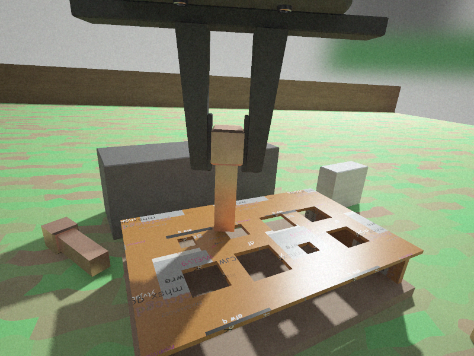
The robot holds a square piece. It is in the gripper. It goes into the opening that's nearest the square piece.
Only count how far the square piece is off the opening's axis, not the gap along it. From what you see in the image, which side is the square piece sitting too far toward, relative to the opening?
The left
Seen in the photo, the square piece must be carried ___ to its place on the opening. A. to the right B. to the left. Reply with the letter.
A
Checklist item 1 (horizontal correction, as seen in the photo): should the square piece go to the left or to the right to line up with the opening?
Right
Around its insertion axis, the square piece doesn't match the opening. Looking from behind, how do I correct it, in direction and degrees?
Counter-clockwise by 25°
